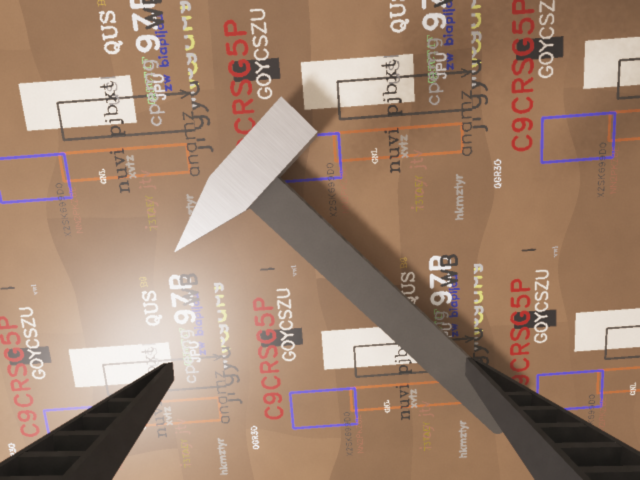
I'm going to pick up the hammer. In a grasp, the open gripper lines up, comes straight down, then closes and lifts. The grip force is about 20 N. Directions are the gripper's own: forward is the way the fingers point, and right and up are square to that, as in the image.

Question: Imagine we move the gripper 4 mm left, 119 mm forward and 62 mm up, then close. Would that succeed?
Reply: No.

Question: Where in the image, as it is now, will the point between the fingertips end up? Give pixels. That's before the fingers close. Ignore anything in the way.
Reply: (311, 185)
